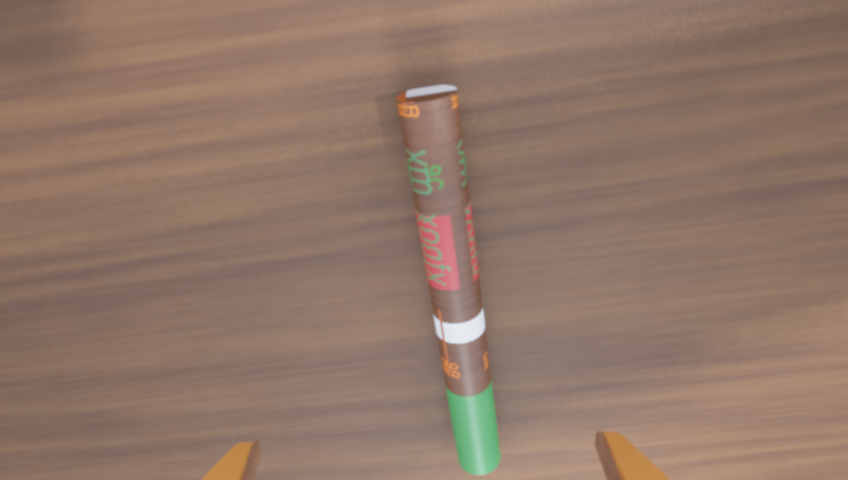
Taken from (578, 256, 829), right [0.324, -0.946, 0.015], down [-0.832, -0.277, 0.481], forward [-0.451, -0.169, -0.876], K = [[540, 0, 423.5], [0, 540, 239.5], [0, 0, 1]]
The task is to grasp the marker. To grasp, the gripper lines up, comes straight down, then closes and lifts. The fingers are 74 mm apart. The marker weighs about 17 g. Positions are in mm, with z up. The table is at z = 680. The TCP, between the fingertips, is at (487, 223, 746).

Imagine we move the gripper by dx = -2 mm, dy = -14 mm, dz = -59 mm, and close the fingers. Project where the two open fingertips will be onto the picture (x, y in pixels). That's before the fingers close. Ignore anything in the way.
(349, 310) and (577, 303)

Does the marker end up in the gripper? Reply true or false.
true
